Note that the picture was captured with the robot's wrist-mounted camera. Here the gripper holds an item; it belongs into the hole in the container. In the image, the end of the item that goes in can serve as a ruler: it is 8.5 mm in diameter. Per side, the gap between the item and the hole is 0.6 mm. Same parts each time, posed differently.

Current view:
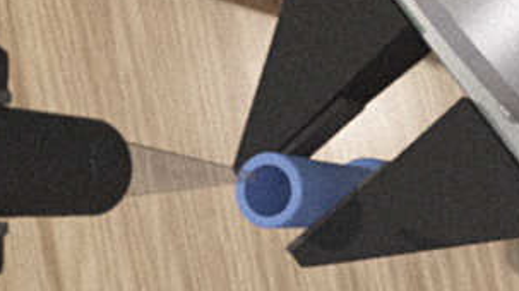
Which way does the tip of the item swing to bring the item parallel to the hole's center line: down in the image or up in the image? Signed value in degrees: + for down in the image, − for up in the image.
1.3
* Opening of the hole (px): [267, 190]

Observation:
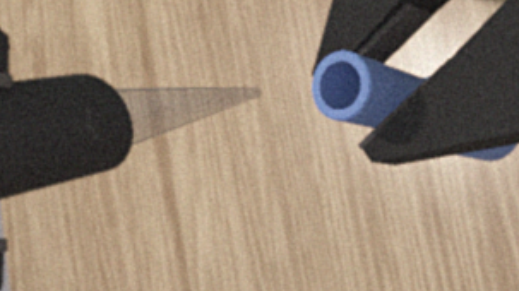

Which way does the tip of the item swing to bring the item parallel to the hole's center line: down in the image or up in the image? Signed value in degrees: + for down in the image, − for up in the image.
13.6

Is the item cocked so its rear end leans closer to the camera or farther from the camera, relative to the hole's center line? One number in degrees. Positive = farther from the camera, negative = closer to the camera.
-9.1
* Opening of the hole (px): [340, 85]

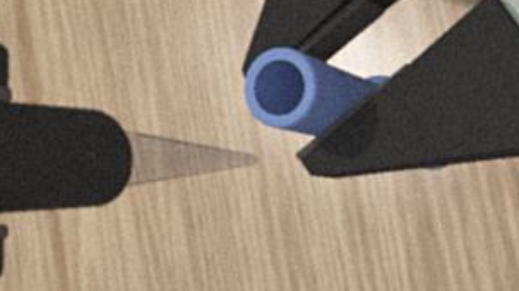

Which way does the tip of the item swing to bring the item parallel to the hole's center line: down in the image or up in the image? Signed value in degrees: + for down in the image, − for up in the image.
4.1
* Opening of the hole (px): [279, 87]

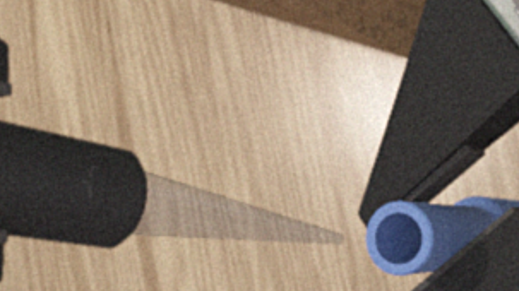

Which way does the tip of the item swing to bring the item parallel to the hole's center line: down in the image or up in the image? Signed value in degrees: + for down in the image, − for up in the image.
-9.3

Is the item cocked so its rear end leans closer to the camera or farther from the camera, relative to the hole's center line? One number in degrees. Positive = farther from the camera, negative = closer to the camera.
18.8
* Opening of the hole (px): [398, 238]

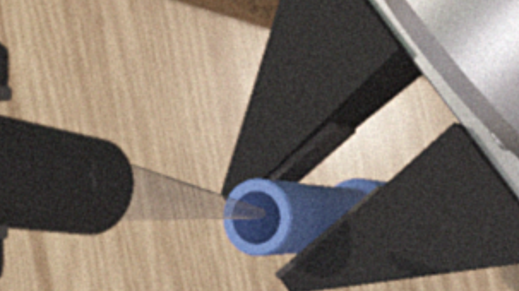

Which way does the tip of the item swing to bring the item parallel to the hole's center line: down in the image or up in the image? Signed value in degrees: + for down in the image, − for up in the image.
-4.6

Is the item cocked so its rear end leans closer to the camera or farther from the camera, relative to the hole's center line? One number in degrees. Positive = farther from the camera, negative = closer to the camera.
2.2
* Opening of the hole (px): [256, 217]

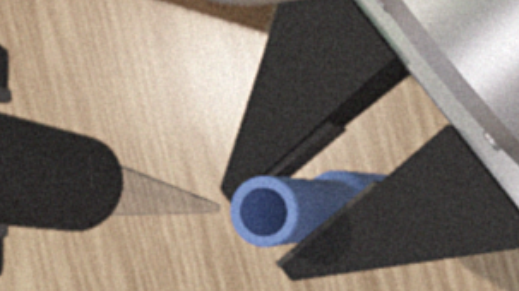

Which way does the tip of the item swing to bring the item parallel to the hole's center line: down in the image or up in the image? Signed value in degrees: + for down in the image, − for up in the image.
-6.0

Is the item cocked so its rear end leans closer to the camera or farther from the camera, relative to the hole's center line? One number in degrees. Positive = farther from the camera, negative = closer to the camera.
-0.7
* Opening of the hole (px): [263, 211]

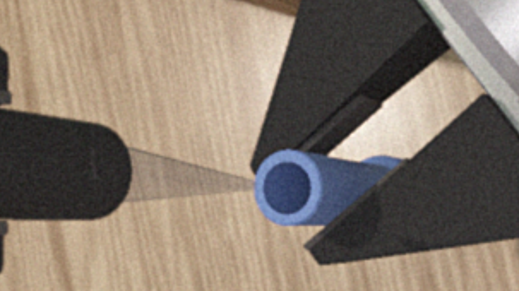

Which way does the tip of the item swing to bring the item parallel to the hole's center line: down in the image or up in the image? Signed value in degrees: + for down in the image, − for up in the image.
0.0

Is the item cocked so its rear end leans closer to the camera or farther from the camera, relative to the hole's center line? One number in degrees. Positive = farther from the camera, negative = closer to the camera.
0.0
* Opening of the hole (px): [287, 188]

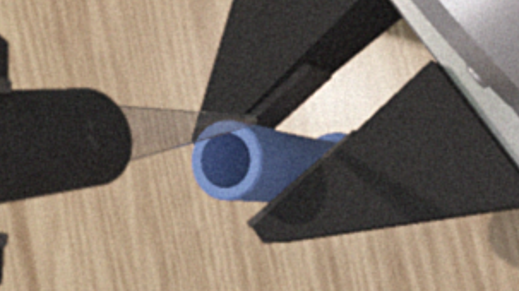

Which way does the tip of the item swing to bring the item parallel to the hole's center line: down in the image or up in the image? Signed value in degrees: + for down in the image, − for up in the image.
10.5
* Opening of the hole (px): [225, 160]
